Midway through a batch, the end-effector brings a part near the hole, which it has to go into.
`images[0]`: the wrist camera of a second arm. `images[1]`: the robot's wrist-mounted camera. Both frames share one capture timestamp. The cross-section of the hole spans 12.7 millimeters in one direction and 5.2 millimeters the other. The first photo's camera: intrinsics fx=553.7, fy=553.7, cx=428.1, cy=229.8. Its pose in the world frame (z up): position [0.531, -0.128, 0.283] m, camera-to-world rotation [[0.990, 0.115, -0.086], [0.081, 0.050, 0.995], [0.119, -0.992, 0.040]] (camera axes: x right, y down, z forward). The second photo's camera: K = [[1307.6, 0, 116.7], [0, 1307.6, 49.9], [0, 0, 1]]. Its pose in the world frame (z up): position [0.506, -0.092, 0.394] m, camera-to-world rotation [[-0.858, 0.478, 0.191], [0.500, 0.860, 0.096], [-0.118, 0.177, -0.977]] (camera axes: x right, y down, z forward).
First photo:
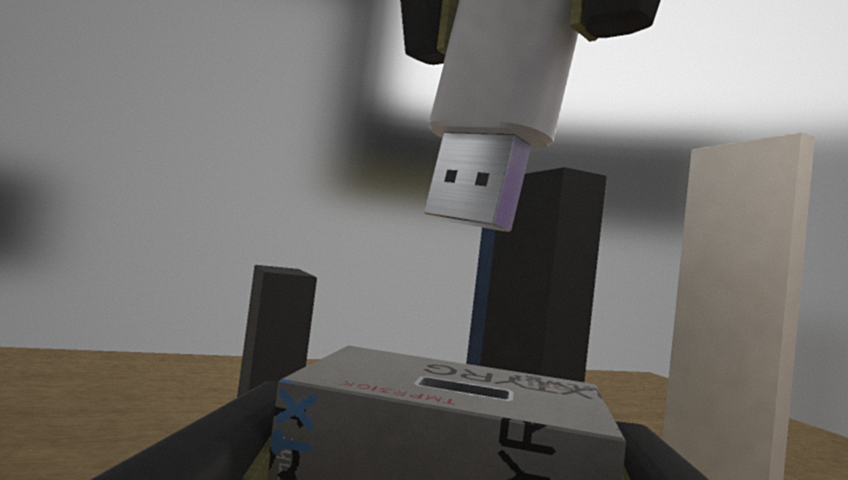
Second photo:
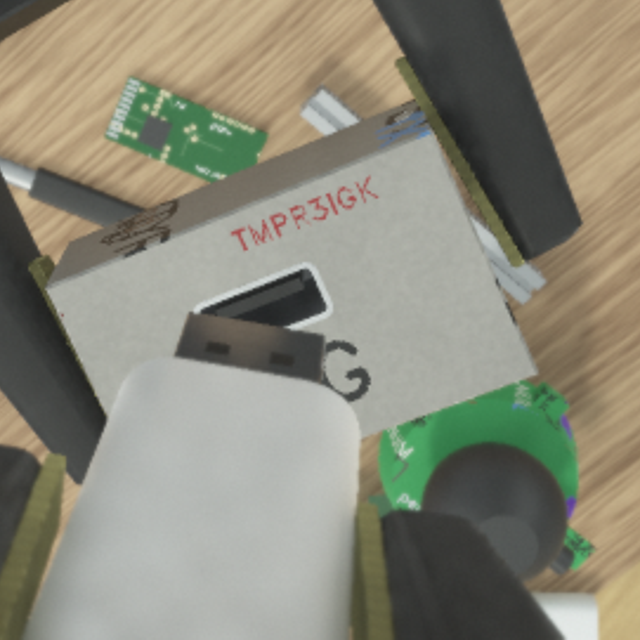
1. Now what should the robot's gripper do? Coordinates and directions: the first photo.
Tilt the part's tail end 7° to the left and 3° toward the viewer, pivoting on its tip. Turn it 31° anticlockwise, as seen from its tail end. Move the part 0.002 m to the right and 0.005 m away from the viewer. Then guide it straight in.
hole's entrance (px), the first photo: [464, 388]
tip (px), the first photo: [465, 222]
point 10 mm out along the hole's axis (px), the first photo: [472, 318]
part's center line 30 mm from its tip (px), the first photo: [517, 13]
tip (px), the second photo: [254, 345]
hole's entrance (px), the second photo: [262, 310]
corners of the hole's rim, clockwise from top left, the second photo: [197, 310], [308, 266], [329, 310], [217, 353]
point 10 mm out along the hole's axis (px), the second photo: [260, 347]
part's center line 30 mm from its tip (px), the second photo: [205, 567]
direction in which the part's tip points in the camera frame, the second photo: [0.20, -0.27, 0.94]
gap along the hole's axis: 0.023 m
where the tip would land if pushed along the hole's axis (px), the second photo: [259, 258]
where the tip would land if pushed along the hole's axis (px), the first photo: [445, 395]
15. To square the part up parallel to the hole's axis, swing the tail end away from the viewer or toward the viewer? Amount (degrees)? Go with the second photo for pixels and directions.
toward, 6°
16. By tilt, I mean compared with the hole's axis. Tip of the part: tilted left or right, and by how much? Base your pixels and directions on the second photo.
Right by 4°
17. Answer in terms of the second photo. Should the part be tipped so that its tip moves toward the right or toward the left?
Its tip should move toward the left.
